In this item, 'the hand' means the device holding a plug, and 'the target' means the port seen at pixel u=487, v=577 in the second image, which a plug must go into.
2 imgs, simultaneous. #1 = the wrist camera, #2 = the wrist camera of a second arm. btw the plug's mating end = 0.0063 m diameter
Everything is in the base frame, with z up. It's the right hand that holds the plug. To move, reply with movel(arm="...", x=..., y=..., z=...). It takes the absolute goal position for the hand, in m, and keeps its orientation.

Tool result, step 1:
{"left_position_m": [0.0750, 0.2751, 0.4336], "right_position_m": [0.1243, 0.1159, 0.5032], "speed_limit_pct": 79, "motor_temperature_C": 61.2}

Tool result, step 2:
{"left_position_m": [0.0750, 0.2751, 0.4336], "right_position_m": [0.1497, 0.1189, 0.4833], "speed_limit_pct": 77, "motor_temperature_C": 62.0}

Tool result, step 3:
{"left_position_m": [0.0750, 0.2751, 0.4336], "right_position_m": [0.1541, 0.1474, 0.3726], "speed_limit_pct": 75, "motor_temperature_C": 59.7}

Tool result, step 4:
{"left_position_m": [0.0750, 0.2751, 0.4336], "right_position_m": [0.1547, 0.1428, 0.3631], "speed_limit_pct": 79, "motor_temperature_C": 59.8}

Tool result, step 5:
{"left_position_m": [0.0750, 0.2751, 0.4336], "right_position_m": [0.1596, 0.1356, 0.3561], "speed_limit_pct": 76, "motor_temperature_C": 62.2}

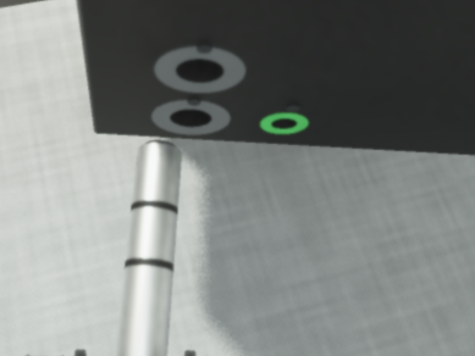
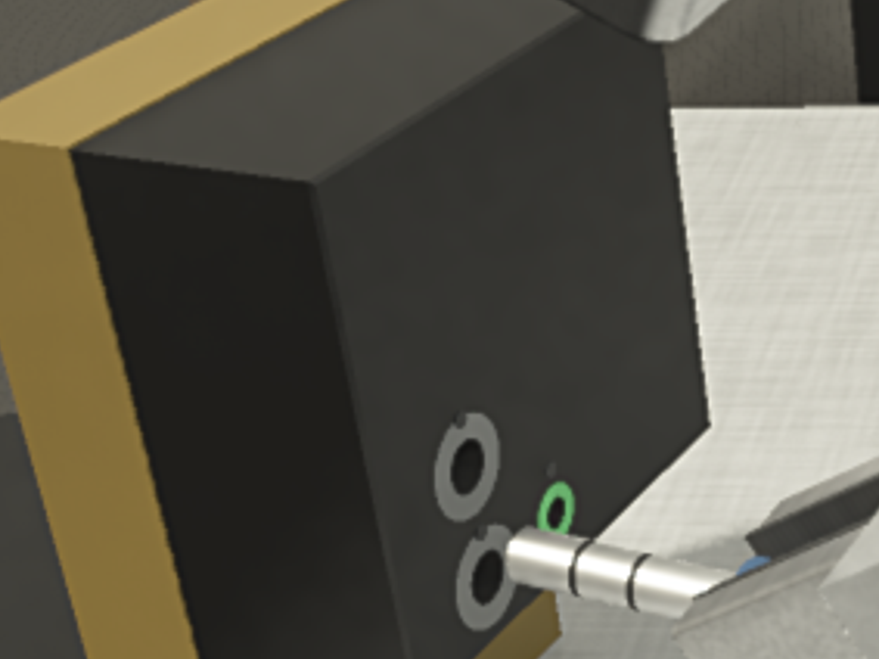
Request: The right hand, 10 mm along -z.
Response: movel(arm="right", x=0.1596, y=0.1356, z=0.3461)
